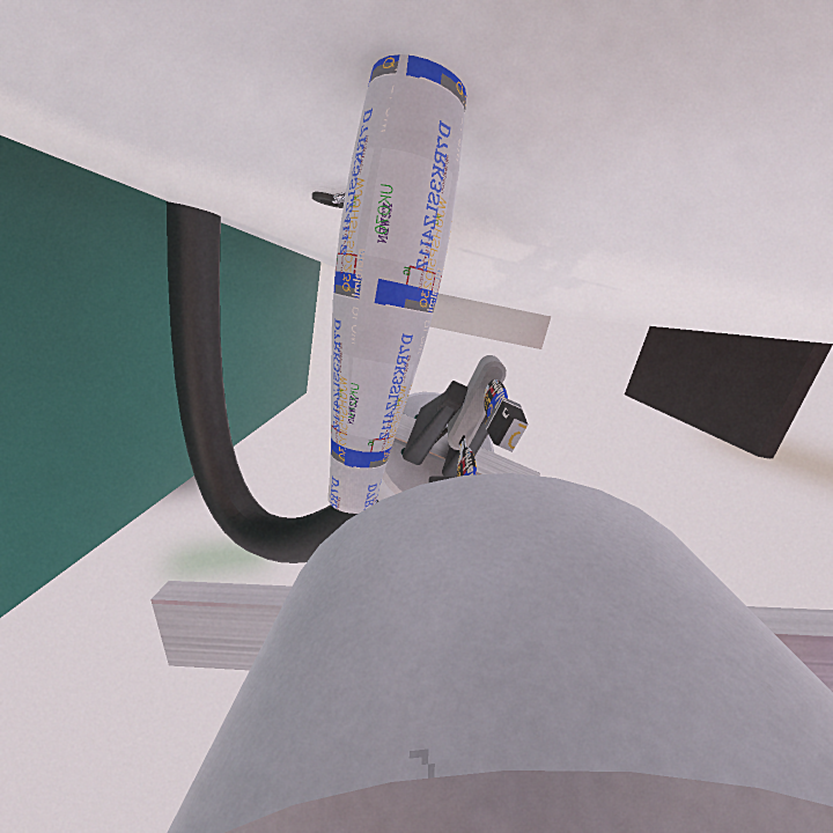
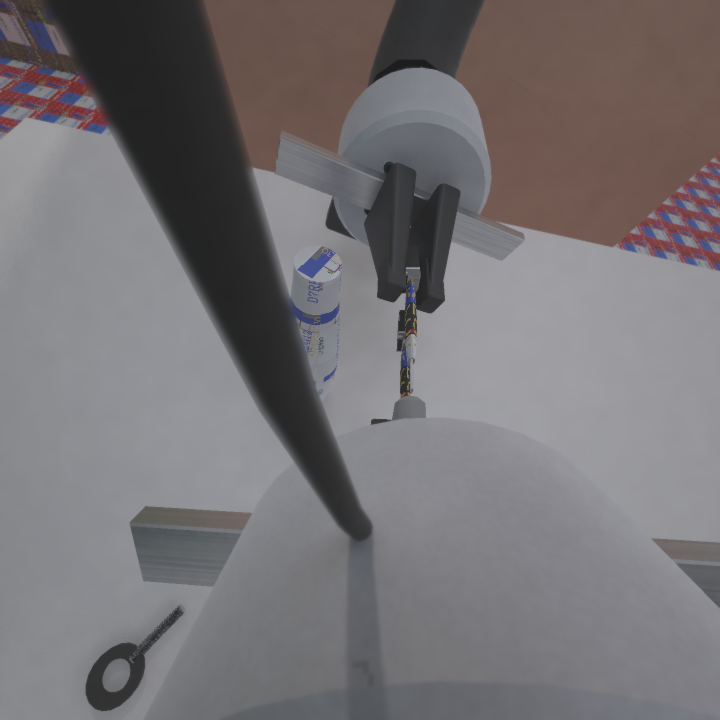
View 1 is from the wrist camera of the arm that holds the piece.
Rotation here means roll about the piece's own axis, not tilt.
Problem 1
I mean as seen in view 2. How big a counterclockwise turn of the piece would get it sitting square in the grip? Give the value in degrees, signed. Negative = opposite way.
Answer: -23.5
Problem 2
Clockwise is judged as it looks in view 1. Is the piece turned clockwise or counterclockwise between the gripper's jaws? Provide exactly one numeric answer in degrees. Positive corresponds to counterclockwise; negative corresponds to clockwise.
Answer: -23.5
